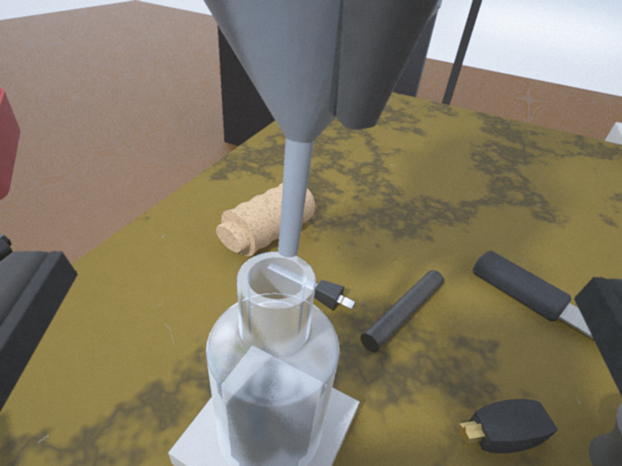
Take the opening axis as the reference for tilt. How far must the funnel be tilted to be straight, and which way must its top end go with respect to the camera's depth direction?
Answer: 10 degrees, top end toward the camera
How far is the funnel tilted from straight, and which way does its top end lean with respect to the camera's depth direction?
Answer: 10 degrees, top end away from the camera
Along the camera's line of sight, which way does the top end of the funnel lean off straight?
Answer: Away from the camera
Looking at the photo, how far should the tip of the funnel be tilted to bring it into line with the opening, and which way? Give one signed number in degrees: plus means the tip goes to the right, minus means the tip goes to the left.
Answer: 2°
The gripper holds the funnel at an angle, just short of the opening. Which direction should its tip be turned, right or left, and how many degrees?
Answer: Right, 2 degrees
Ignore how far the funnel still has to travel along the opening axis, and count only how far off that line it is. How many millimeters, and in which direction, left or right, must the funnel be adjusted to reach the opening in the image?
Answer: 2.7 mm, left
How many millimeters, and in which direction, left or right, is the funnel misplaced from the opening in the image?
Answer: 2.7 mm, right
